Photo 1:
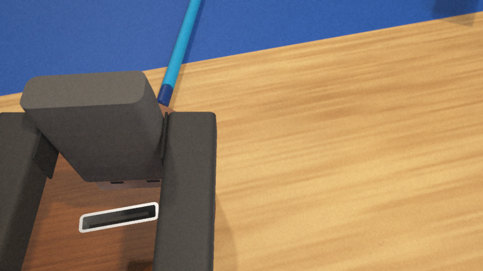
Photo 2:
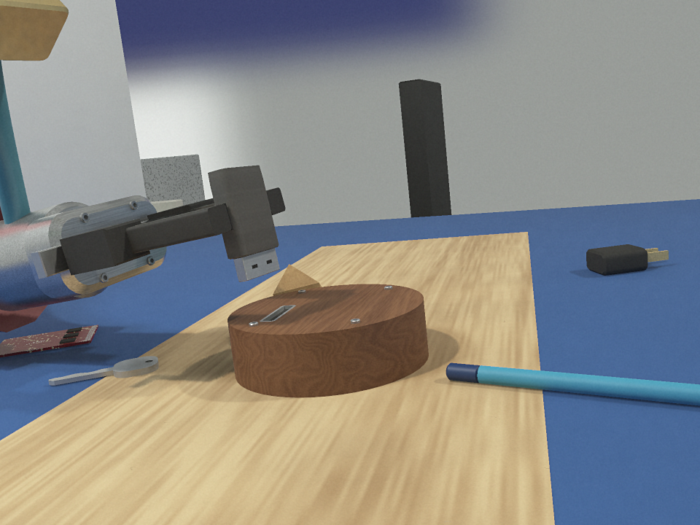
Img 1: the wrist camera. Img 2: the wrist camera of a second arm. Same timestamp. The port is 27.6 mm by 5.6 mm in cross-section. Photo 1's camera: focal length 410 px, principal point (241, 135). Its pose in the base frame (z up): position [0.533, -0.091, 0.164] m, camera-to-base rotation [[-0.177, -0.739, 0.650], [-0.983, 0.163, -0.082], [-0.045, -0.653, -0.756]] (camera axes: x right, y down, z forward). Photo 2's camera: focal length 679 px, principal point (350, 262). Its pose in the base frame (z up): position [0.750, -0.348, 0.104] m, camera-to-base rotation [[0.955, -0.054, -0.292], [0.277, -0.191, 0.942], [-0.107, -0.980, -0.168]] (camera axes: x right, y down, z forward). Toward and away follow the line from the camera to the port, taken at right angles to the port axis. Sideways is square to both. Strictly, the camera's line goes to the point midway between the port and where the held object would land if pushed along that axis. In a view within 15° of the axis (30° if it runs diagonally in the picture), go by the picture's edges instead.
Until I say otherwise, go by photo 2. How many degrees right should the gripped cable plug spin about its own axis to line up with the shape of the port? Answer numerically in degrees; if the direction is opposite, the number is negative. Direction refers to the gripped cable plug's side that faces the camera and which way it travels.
9.7
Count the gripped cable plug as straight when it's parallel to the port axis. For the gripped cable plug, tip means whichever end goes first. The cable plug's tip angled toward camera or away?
toward
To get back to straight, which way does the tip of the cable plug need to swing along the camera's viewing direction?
Away from the camera
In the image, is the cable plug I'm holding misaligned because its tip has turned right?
Yes
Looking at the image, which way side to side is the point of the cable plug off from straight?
Right
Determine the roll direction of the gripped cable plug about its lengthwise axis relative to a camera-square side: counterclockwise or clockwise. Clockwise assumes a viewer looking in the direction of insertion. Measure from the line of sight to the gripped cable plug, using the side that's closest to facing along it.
clockwise
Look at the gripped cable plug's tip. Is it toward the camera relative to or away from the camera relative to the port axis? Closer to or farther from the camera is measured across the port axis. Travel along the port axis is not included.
toward
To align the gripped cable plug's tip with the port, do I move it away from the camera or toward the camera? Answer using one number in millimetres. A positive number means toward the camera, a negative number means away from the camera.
-11
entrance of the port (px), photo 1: (119, 217)
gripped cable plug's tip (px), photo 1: (140, 181)
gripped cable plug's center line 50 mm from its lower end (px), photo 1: (83, 89)
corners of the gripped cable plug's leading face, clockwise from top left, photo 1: (102, 176), (180, 172), (179, 186), (100, 190)
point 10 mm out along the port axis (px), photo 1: (111, 203)
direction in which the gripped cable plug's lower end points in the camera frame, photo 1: [0.07, 0.54, 0.84]
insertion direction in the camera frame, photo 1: [0.04, 0.65, 0.76]
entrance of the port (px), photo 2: (278, 313)
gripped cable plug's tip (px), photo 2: (260, 275)
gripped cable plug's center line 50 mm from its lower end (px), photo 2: (234, 169)
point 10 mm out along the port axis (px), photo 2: (275, 293)
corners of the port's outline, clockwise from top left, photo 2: (261, 321), (283, 306), (293, 305), (272, 320)
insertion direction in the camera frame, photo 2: [0.11, 0.98, 0.17]
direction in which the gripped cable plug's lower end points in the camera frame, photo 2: [0.22, 0.97, 0.08]
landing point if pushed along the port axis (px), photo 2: (266, 320)
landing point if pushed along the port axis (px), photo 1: (153, 213)
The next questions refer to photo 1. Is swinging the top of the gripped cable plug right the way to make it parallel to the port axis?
yes
